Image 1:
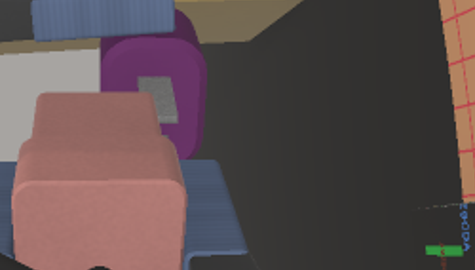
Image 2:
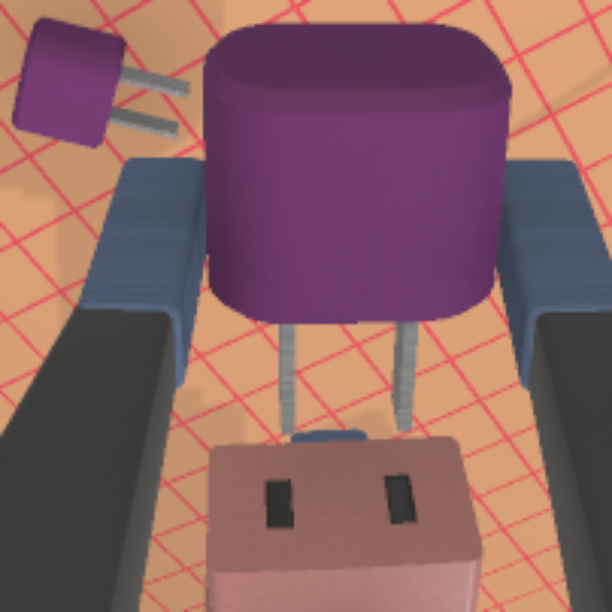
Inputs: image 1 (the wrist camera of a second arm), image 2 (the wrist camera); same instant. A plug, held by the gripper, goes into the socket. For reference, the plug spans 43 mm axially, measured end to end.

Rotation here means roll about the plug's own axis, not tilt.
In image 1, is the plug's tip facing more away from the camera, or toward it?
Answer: Toward
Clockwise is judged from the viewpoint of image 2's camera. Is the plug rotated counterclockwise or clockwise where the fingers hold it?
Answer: Counterclockwise
